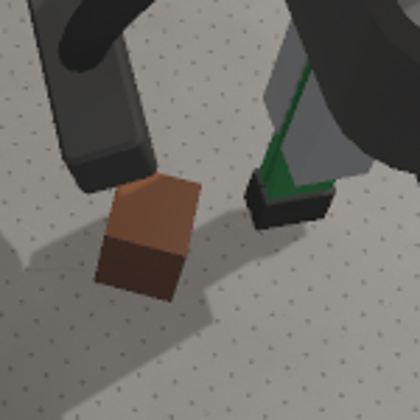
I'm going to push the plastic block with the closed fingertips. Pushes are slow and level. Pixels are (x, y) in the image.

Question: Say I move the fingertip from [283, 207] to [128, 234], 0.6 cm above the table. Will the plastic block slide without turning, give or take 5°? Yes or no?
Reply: No
